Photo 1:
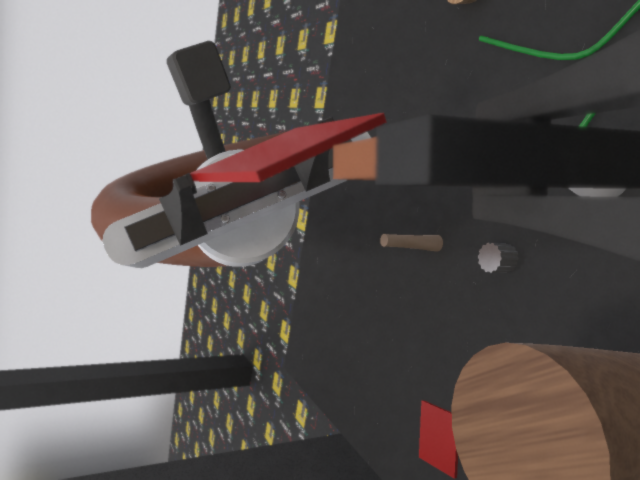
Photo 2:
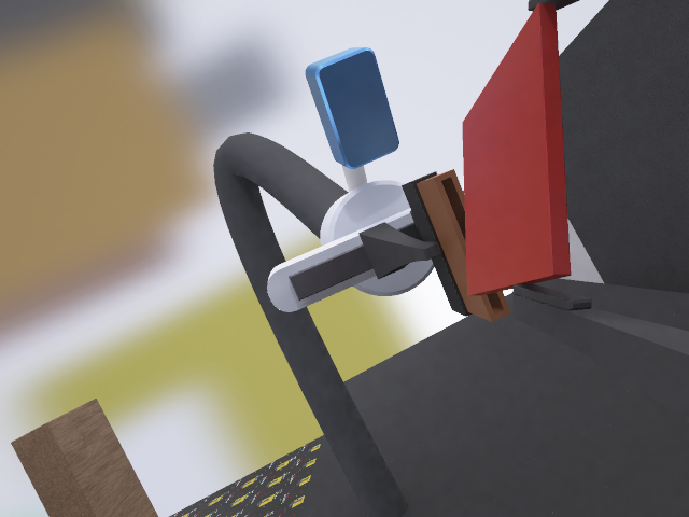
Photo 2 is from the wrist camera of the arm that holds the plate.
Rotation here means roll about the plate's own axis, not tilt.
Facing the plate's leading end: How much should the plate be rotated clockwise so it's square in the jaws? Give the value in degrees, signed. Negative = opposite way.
0
